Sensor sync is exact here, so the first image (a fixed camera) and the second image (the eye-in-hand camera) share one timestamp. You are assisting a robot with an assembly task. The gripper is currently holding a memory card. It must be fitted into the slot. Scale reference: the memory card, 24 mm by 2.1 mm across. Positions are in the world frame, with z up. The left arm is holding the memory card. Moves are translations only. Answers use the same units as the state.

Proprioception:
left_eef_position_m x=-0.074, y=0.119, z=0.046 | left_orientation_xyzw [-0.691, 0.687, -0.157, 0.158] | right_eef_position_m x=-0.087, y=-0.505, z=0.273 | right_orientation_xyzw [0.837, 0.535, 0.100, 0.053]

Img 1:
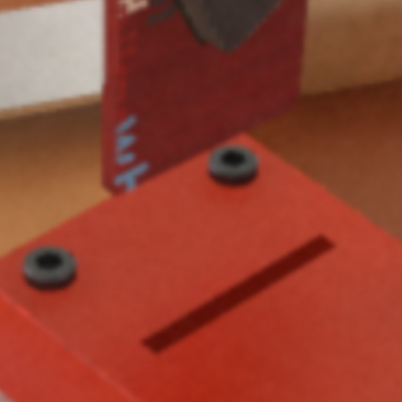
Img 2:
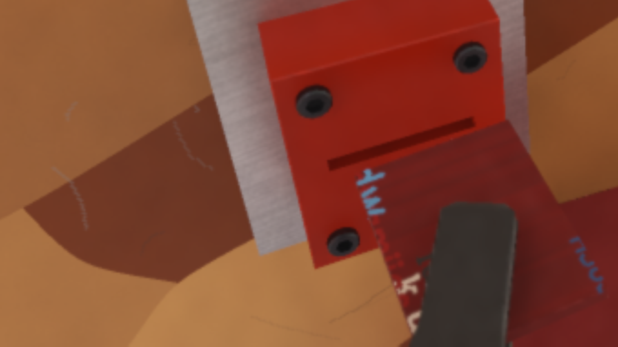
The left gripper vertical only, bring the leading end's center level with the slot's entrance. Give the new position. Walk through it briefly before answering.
Now at x=-0.074, y=0.119, z=0.046
Move by x=0.000, y=0.000, z=-0.011
x: -0.074 + 0.000 = -0.074
y: 0.119 + 0.000 = 0.119
z: 0.046 - 0.011 = 0.035
Final answer: x=-0.074, y=0.119, z=0.035
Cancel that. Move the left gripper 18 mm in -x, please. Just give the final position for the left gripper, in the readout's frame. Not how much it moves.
x=-0.092, y=0.119, z=0.046
